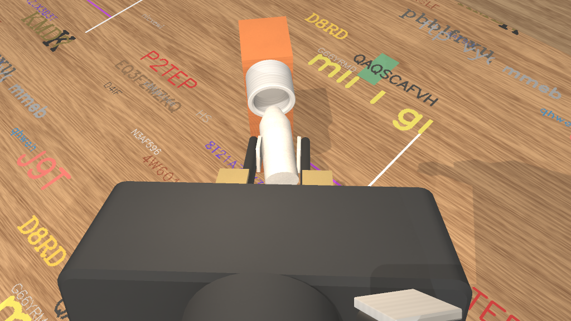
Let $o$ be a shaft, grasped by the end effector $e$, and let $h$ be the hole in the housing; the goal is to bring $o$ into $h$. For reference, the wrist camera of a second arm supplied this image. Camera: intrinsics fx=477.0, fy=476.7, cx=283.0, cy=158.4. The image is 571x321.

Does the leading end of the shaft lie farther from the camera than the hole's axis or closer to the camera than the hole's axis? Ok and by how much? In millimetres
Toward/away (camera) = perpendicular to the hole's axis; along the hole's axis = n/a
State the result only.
Farther, 0.4 mm
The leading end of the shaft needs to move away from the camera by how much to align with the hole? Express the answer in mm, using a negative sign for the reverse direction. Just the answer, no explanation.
-0.4
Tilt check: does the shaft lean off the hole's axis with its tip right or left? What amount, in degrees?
Left, 0.1°
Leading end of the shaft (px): (272,111)
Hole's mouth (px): (271,102)
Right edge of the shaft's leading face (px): (280,110)
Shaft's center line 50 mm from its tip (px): (281,175)
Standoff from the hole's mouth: 7.3 mm
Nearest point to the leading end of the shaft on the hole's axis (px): (272,110)
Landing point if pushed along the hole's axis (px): (271,102)
